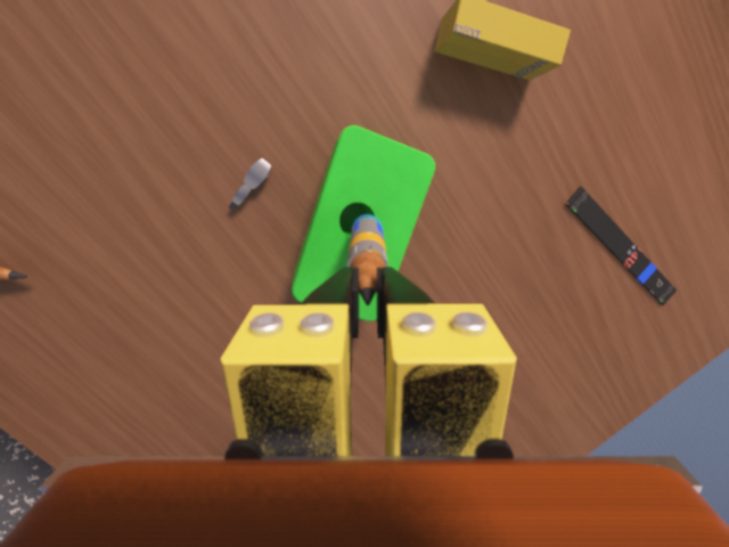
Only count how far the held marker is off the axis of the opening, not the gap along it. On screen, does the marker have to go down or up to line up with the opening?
Up

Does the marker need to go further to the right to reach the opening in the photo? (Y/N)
N

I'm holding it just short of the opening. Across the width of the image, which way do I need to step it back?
To the left.

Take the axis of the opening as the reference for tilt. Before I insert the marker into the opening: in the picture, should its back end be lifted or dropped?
Lifted

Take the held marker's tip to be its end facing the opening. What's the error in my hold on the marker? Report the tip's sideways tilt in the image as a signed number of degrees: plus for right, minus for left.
9°

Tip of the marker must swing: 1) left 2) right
1
